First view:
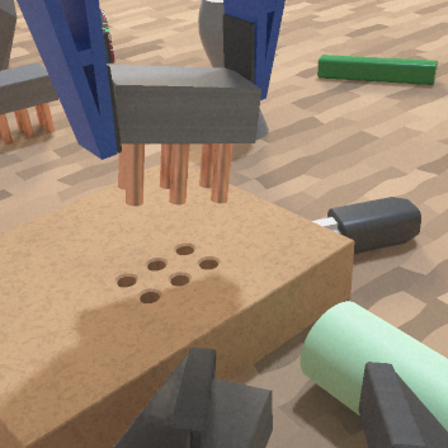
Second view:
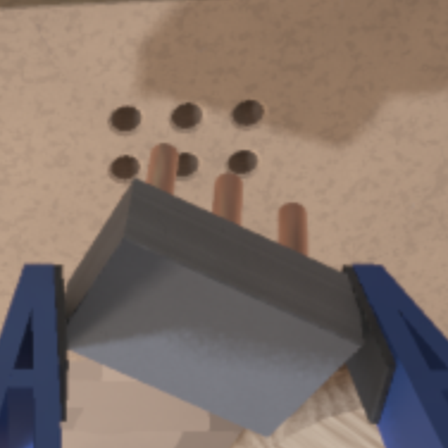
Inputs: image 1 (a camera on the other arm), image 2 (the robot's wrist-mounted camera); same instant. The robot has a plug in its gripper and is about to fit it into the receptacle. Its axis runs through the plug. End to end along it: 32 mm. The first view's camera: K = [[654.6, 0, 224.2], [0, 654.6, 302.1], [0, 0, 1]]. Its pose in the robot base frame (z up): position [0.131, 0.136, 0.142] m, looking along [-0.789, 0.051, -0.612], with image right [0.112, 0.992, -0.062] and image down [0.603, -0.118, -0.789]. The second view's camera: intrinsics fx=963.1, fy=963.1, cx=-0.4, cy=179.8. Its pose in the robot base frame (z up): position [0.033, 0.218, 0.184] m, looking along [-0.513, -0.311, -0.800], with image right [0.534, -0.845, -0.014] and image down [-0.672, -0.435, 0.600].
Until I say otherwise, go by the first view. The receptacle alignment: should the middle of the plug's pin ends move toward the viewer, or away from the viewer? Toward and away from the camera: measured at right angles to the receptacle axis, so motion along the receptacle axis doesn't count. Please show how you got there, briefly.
The first view: leading end at (172, 193), receptacle at (167, 271)
The second view: leading end at (211, 208), receptacle at (186, 142)
Let g be the gap along the axis, d the offset away from the first view's camera, and s the offset to the right in the first view
s ≈ 4.4 mm
In the first view it looks 21.6 mm out along the axis: 0.82 g + 0.57 d - 0.01 s = 21.6
In the second view it looks 1.4 mm across the axis (right is positive): -0.75 d - 0.66 s = 1.4
Solving: g = 30.4 mm, d = -5.7 mm
Final answer: away

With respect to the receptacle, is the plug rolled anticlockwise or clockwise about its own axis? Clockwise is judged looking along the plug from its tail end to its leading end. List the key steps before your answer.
Across its leading end, its midline runs from (124, 195) to (218, 192)
Matched to the receptacle, that would run from (133, 202) to (208, 185)
So it's rolled about 25° clockwise
Final answer: clockwise

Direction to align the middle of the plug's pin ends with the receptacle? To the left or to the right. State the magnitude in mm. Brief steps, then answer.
Leading end at (172, 193), receptacle at (167, 271)
Gap along the axis ≈ 30.2 mm
Pushed straight in, it lands at (183, 280)
Its miss has a component of 14.0 px to the right
Scale that way ≈ 3.18 px/mm
Offset = 14.0 / 3.18 = 4.4 mm
Final answer: 4.4 mm left

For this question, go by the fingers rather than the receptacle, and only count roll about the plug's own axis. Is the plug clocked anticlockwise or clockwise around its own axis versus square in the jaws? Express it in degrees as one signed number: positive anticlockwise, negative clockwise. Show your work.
Across its leading end, its midline runs from (124, 195) to (218, 192)
Square in the fingers, that would run from (131, 201) to (210, 186)
So it's rolled about 22° clockwise
Final answer: -22

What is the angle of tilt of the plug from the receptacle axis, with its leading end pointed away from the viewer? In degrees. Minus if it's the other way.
-7
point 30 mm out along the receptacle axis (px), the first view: (156, 186)
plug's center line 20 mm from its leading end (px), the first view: (176, 123)
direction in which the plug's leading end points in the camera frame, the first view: [-0.09, 0.86, 0.49]
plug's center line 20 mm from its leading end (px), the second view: (204, 287)
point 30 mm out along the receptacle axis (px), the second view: (210, 239)
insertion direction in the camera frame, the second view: [0.01, -0.60, 0.80]
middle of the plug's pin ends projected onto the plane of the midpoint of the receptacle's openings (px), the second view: (186, 112)
